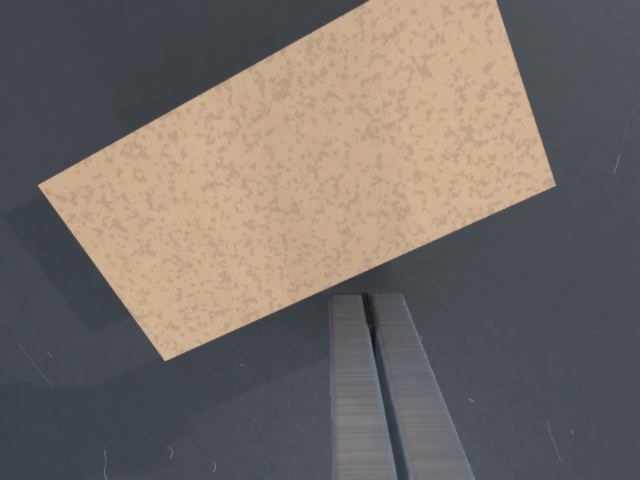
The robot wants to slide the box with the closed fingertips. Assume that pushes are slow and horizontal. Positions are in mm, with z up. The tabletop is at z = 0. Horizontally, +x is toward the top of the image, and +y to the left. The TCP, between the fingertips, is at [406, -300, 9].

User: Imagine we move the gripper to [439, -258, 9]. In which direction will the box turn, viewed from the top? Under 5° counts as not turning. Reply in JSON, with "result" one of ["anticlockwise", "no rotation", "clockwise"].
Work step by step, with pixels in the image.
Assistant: The push goes from [365, 319] to [215, 210].
In the image, it goes mostly left.
The center of mass is at [301, 166]. Projected to the push's height, it's at [303, 159].
The push's line passes below the center of mass.
Pushing left, below the center of mass, turns it clockwise.
Answer: {"result": "clockwise"}
